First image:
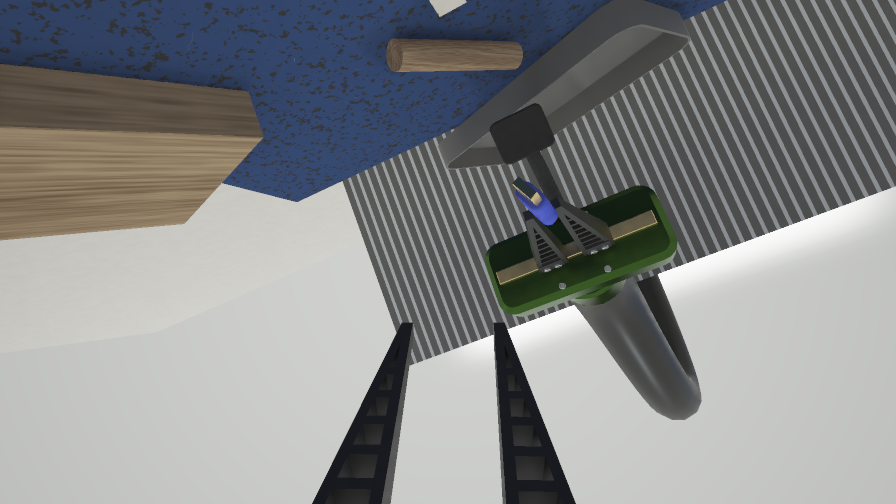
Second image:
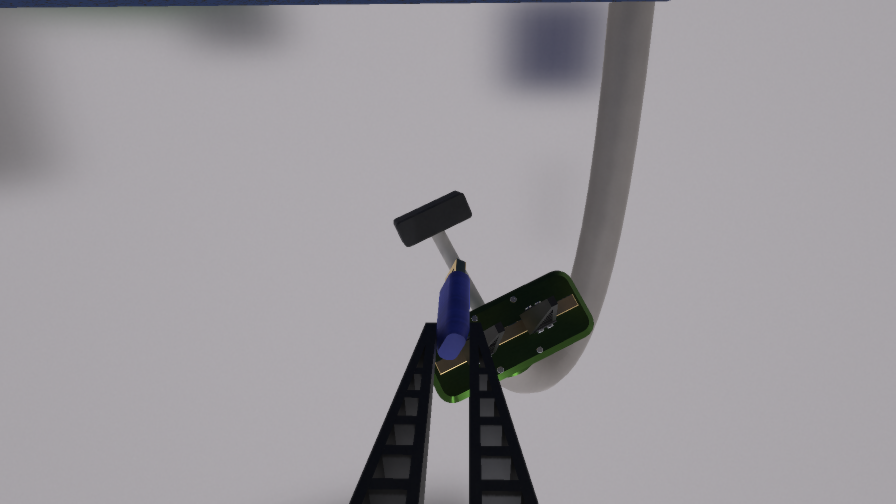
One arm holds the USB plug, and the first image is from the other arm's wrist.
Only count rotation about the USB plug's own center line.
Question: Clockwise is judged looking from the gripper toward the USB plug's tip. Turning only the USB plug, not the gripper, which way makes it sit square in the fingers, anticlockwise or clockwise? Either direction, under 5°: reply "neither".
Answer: Anticlockwise
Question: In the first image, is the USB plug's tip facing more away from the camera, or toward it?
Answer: Toward
